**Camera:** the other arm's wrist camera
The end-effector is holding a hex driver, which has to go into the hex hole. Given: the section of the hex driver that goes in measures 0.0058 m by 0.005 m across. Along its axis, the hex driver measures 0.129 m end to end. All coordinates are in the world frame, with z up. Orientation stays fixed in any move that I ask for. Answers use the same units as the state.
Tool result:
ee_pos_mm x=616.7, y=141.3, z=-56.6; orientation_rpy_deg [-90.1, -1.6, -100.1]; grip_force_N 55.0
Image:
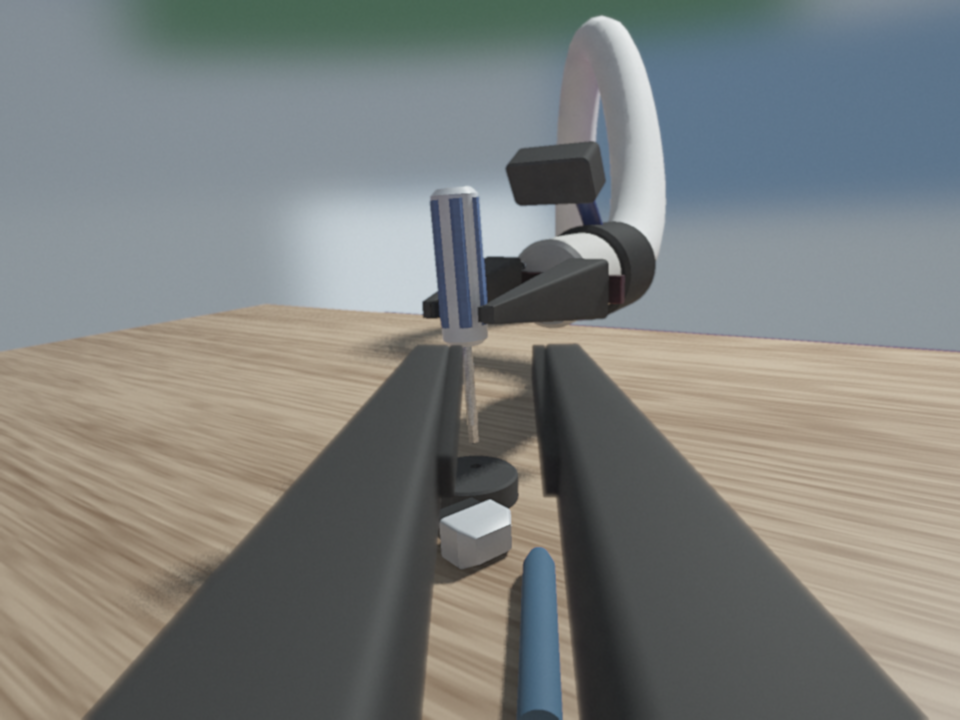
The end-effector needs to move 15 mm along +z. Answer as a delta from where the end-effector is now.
x=0.0, y=0.0, z=15.0
